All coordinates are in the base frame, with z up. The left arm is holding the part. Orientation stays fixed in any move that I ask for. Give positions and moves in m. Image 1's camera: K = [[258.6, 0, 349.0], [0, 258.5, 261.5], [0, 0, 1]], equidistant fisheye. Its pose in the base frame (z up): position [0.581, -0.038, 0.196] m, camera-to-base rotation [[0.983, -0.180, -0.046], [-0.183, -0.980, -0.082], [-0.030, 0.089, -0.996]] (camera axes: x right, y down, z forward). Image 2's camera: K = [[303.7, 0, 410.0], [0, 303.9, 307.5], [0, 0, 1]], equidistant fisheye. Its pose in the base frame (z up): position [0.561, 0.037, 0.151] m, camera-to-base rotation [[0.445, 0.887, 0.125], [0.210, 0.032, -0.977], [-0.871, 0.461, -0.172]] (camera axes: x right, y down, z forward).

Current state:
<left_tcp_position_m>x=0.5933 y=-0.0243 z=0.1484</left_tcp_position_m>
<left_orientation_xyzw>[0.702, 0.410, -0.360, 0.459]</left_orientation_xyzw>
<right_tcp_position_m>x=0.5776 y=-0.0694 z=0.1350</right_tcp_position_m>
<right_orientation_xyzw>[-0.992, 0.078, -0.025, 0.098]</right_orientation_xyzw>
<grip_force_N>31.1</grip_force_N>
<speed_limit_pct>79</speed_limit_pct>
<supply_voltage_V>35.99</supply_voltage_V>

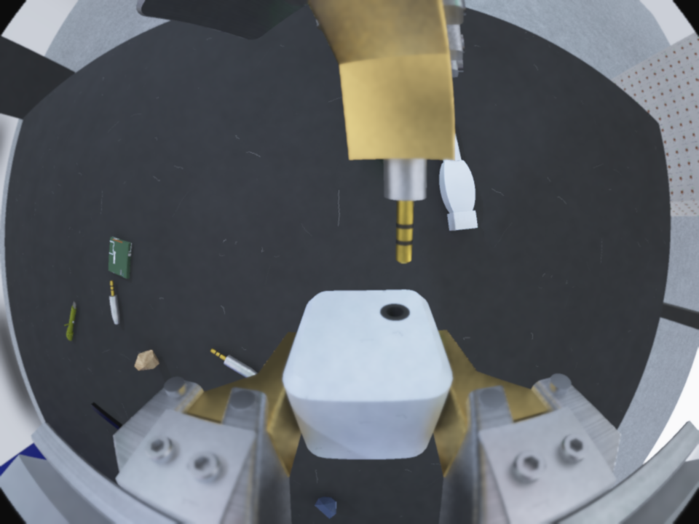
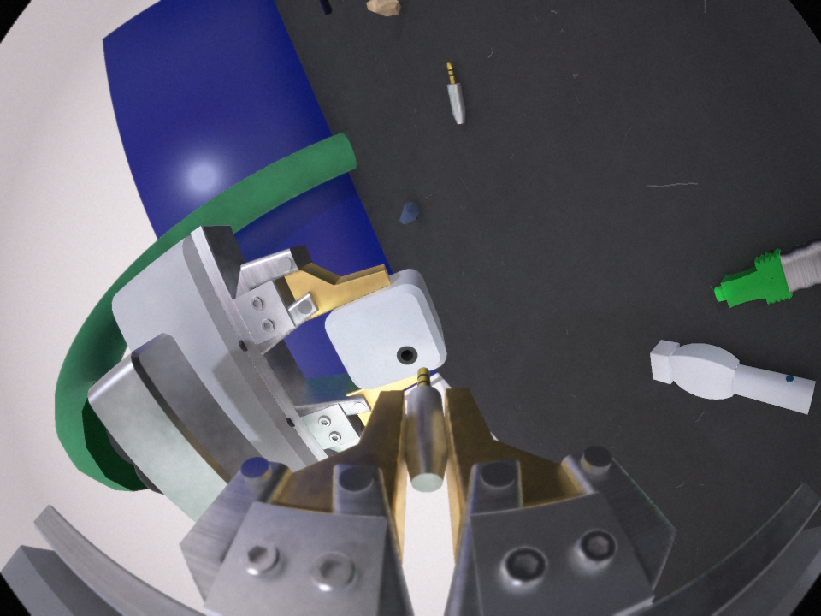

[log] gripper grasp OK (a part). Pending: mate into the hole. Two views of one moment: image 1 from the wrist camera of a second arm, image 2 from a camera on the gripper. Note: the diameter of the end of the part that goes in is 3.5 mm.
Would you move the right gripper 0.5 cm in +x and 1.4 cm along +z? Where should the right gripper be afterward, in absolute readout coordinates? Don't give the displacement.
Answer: x=0.5826 y=-0.0694 z=0.1490
